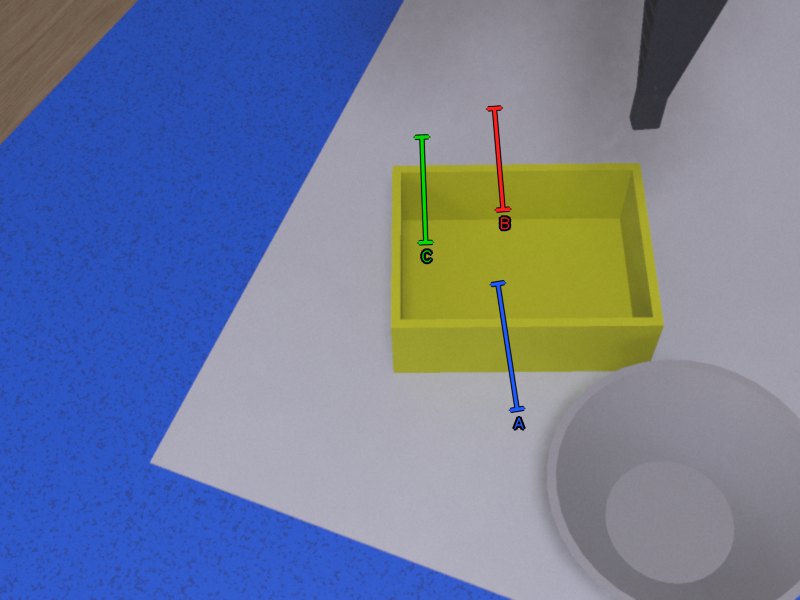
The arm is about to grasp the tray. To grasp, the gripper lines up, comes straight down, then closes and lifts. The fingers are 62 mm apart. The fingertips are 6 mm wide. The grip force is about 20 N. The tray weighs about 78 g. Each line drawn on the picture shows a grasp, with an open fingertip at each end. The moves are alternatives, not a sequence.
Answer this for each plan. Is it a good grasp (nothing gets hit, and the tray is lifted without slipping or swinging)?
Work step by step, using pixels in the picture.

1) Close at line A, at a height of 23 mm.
Open fingertips: (497, 283) and (517, 409)
Way in: clear.
The fingers overlap it by 17 mm from their tips.
Width at the pads: 4 mm
Once gripped, the pads press on it head-on.
Weight: about 78 g
Center of mass: (517, 273), 41 mm horizontally from the middle of where it's gripped
The pads can hold that.
Answer: Yes.

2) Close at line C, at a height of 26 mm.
Open fingertips: (421, 137) and (425, 242)
Way in: clear.
The fingers overlap it by 14 mm from their tips.
Width at the pads: 3 mm
Once gripped, the pads press on it head-on.
Weight: about 78 g
Center of mass: (517, 273), 59 mm horizontally from the middle of where it's gripped
The pads can hold that.
Answer: Yes.
